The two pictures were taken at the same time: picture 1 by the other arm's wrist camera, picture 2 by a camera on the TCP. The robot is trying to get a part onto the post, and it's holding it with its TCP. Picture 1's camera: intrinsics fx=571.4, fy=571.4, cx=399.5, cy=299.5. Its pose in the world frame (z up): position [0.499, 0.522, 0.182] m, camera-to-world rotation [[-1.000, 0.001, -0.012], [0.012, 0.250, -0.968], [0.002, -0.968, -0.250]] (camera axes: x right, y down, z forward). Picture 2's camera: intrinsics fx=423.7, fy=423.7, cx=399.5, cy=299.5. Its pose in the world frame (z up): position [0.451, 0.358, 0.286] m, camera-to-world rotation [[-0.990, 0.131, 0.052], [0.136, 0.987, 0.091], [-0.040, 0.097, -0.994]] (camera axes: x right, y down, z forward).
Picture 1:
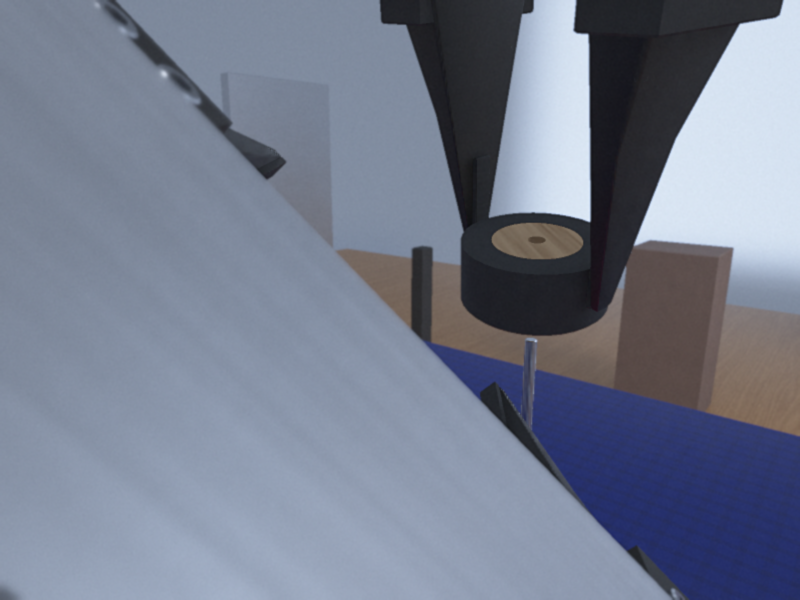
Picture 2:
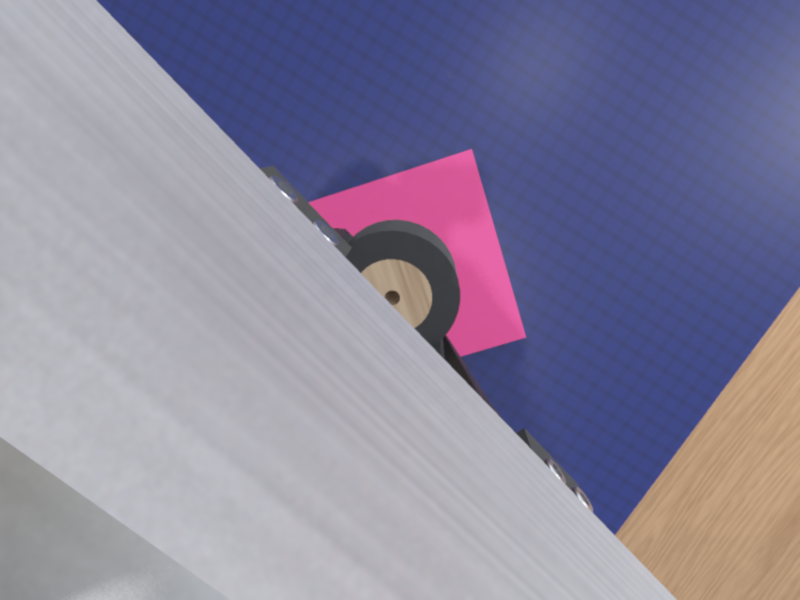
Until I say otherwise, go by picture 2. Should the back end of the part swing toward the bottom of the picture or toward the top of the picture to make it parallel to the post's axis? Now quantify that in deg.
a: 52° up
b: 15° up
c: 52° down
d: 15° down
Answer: b

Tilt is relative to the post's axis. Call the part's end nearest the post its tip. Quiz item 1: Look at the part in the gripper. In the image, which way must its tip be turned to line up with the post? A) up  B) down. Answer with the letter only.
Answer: B

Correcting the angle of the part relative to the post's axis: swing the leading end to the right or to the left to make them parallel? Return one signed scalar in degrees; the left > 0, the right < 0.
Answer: +1

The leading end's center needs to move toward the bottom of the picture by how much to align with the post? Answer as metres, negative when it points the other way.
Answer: +0.0028

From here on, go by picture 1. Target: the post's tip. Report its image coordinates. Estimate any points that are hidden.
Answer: (531, 339)

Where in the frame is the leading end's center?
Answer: (532, 298)

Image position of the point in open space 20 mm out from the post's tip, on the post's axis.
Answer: (535, 270)

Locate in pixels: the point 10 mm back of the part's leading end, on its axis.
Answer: (534, 266)

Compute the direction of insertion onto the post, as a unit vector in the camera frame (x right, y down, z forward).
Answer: [0.00, 0.97, 0.25]

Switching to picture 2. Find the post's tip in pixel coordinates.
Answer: (397, 285)

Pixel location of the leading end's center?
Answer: (396, 279)

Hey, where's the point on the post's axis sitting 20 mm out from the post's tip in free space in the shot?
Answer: (395, 289)

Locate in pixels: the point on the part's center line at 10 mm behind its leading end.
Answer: (394, 288)

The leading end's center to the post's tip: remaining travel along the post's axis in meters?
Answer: 0.0115 m

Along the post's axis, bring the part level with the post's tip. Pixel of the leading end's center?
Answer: (397, 277)

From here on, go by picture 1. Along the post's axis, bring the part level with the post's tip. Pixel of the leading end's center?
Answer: (530, 336)
